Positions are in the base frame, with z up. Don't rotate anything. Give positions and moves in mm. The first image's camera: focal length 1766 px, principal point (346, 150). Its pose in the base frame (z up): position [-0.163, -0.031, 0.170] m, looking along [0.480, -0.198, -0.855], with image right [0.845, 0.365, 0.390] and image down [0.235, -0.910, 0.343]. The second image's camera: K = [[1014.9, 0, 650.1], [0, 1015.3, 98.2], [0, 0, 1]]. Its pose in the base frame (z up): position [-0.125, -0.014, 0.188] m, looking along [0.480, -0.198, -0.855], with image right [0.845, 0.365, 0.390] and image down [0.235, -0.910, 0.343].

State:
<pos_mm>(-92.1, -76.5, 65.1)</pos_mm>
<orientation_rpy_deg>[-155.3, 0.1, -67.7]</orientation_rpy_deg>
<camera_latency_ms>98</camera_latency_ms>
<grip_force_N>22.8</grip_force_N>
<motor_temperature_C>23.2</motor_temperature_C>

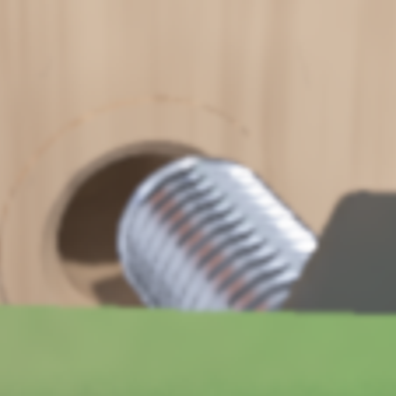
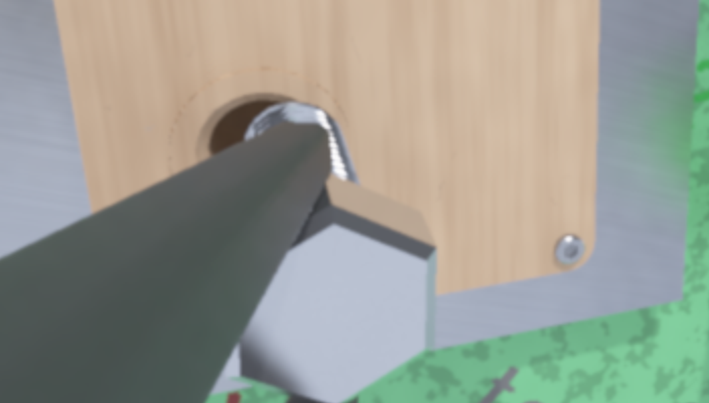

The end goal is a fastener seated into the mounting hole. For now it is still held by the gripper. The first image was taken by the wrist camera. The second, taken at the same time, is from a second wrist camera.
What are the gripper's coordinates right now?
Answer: (-92.1, -76.5, 65.1)

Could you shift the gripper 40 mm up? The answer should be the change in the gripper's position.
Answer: (0.0, 0.0, 40.0)
